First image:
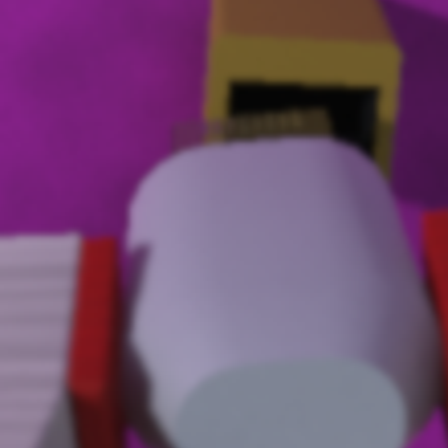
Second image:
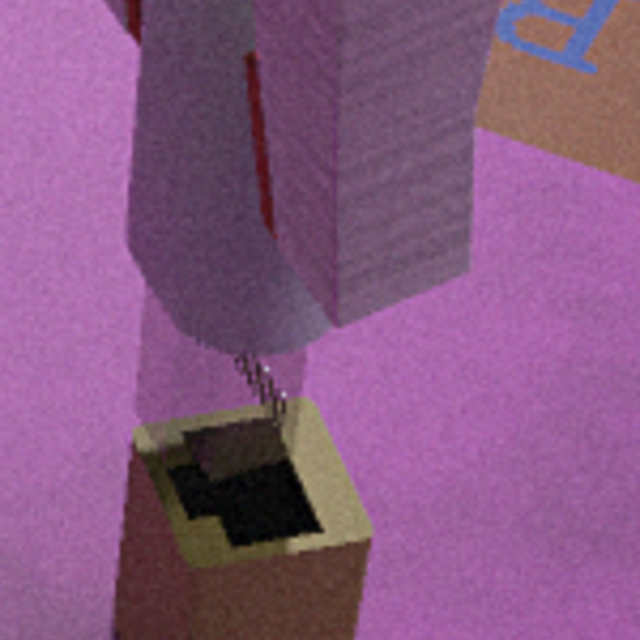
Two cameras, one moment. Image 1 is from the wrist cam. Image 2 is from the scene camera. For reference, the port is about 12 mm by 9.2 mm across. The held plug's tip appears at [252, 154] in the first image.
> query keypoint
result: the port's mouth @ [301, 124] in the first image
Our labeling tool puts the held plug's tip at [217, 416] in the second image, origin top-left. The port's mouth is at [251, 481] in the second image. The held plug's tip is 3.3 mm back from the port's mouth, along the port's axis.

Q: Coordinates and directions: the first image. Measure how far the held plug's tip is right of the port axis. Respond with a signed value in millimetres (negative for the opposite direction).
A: -4.1
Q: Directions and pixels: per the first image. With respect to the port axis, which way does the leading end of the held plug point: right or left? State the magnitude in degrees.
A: 1° left
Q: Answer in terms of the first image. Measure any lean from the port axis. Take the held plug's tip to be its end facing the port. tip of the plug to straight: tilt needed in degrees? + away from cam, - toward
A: +2°
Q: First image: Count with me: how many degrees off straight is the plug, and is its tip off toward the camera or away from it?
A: 2 degrees, toward the camera.
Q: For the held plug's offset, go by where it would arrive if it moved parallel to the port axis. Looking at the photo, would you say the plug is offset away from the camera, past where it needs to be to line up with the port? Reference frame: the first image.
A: Yes
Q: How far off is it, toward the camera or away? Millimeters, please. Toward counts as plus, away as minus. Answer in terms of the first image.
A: -1.0 mm
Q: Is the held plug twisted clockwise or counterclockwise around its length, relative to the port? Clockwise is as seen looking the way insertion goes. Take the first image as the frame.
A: counterclockwise
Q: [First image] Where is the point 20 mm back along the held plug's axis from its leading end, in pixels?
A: [265, 248]
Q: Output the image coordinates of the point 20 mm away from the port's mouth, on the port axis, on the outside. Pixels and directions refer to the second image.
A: [279, 281]
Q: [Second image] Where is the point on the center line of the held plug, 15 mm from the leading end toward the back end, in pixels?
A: [232, 270]
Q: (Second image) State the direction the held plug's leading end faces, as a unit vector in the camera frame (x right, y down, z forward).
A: [0.00, 0.64, 0.77]
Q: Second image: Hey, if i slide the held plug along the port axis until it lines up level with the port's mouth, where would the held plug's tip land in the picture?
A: [212, 448]
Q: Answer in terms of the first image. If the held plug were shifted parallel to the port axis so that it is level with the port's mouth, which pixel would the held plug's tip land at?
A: [251, 142]
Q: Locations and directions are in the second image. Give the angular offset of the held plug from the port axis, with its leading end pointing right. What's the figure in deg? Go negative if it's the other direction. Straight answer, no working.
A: +1
